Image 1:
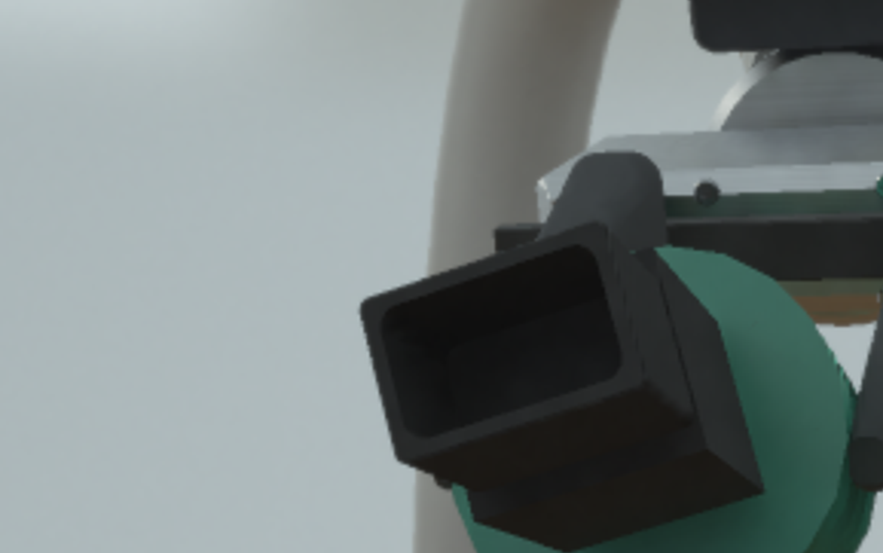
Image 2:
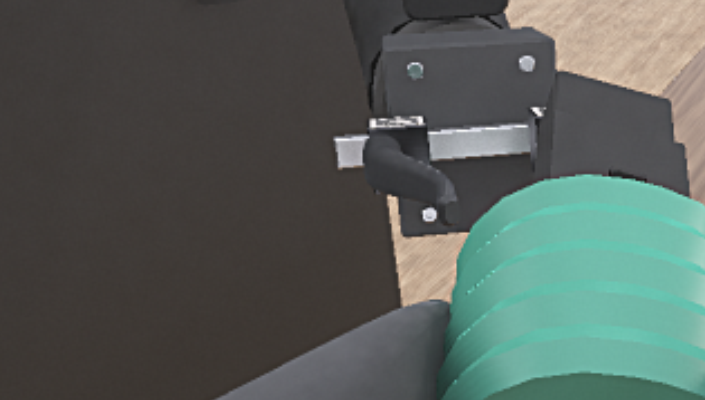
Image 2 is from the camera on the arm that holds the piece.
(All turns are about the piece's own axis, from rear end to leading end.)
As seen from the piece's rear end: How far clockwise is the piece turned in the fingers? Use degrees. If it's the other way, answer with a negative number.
17

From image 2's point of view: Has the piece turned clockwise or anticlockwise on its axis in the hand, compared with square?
clockwise
